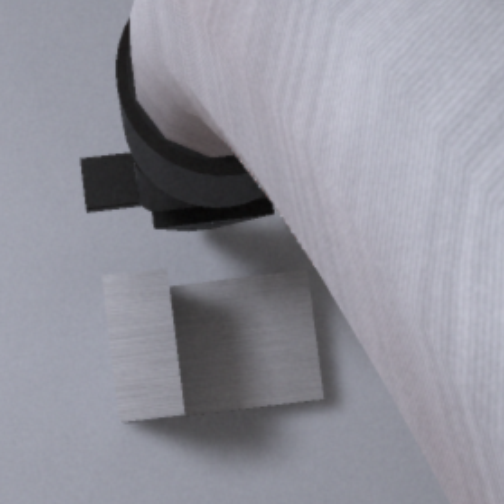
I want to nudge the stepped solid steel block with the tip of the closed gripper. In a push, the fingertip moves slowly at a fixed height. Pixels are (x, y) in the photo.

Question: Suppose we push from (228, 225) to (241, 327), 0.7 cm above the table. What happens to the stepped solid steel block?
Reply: It slides, and turns clockwise by about 20° (seen from above).
